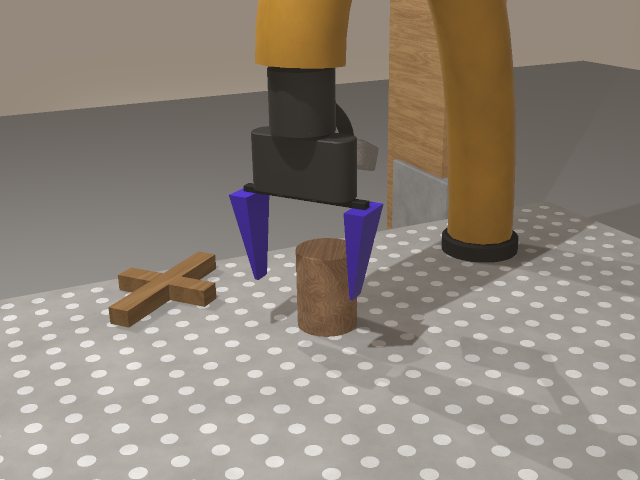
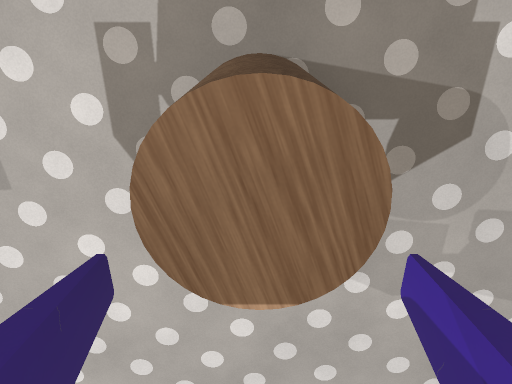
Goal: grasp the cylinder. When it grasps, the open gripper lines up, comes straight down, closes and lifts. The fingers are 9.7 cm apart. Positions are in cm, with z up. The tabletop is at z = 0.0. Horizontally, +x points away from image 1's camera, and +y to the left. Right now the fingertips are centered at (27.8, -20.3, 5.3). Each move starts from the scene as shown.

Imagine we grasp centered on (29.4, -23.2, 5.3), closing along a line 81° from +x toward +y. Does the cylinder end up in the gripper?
Yes.

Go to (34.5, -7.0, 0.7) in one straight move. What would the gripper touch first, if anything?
The cylinder

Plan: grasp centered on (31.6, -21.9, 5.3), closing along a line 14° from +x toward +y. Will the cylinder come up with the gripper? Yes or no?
Yes

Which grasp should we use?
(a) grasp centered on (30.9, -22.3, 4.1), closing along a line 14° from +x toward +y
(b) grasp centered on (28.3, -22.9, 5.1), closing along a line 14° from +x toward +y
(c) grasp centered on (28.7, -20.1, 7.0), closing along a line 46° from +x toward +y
(a)

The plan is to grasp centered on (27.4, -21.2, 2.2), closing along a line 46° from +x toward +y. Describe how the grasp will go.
It slips out as the fingers close.

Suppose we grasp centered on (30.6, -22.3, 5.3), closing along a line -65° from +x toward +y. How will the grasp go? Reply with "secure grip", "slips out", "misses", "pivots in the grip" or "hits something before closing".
secure grip

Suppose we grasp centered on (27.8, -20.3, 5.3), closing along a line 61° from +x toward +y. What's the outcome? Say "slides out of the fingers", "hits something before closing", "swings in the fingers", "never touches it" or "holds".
slides out of the fingers

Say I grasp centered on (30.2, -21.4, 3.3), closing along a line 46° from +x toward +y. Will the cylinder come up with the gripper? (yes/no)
yes

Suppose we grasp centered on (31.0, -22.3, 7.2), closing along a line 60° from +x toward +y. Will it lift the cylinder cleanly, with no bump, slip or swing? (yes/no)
yes

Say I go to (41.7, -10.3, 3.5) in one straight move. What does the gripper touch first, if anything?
The cylinder

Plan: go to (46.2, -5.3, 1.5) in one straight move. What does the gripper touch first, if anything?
The cylinder
